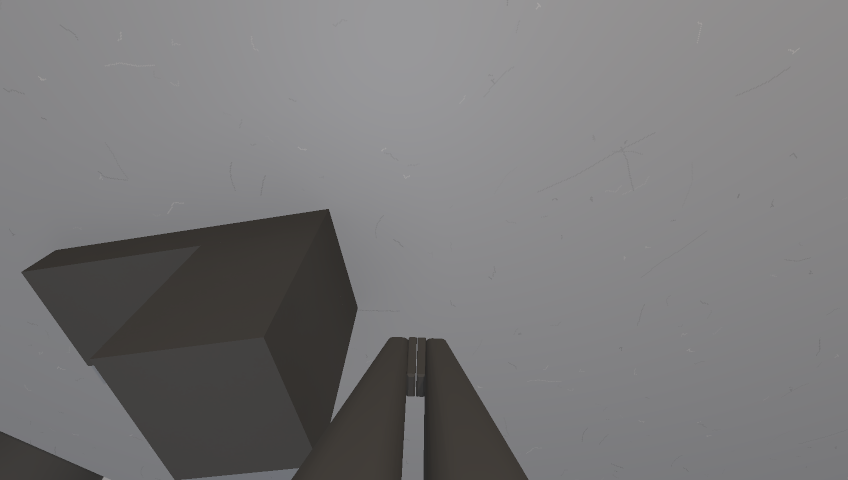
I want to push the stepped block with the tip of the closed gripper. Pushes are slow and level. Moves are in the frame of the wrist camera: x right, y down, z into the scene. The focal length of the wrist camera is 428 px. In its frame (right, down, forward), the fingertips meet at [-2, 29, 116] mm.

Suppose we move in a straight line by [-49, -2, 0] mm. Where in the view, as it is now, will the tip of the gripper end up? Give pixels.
[238, 341]

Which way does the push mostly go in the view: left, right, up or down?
left

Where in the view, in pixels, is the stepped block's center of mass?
[228, 317]

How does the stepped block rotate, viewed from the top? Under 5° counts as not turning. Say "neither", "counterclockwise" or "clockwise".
counterclockwise
